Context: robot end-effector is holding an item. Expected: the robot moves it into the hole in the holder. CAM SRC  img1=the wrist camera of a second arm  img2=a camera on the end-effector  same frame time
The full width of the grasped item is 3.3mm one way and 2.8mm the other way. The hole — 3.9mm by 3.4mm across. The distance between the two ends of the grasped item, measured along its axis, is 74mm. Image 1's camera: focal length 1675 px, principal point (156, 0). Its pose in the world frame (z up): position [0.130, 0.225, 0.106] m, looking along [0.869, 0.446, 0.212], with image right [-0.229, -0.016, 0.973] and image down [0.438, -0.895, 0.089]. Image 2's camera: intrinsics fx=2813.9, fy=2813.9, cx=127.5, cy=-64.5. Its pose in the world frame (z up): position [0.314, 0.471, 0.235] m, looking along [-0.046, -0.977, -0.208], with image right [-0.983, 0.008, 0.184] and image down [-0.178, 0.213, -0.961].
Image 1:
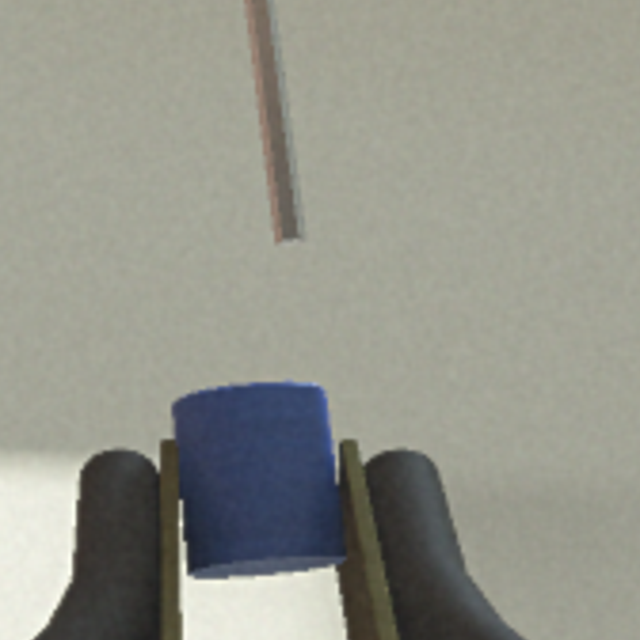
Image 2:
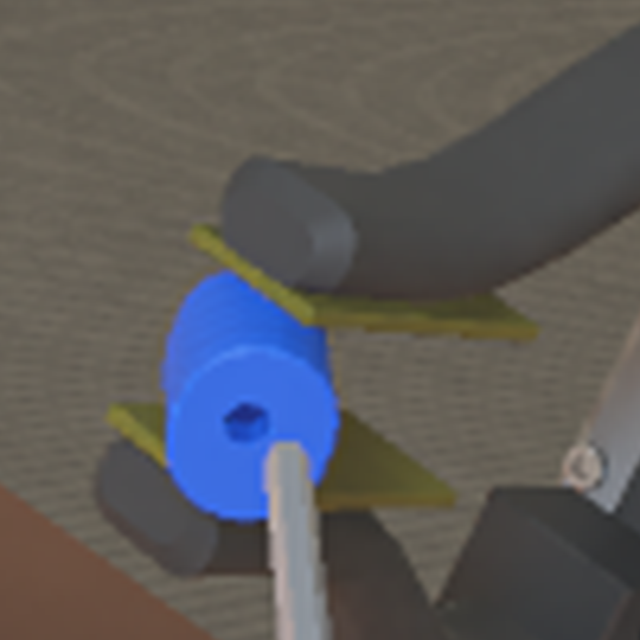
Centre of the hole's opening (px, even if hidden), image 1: (255, 398)
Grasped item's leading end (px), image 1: (291, 243)
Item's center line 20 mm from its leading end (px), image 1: (267, 64)
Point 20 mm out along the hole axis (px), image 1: (233, 205)
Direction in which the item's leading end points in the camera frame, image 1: [0.09, 0.90, -0.43]
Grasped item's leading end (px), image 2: (286, 459)
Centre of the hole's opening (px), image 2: (247, 425)
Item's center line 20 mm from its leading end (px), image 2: (300, 598)
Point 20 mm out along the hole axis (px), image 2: (257, 550)
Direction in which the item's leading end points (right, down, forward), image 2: [0.01, -0.29, 0.96]
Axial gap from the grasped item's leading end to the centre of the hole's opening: 15.4 mm
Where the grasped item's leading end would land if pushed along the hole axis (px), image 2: (277, 368)
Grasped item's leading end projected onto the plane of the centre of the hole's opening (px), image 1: (310, 393)
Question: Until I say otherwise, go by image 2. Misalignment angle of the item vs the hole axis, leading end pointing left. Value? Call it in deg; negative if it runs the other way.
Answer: 0
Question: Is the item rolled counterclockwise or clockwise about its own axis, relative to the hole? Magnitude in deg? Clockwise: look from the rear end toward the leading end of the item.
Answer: Unclear from this view: probably between 4° clockwise and 32° counterclockwise. I'd look again from closer, or from another side.
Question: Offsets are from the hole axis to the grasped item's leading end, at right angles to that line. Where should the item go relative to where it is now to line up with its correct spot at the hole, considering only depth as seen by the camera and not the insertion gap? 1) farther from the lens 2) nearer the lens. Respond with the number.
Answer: 1
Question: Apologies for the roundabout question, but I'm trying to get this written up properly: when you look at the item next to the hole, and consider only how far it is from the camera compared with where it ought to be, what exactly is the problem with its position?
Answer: It's too close to the camera
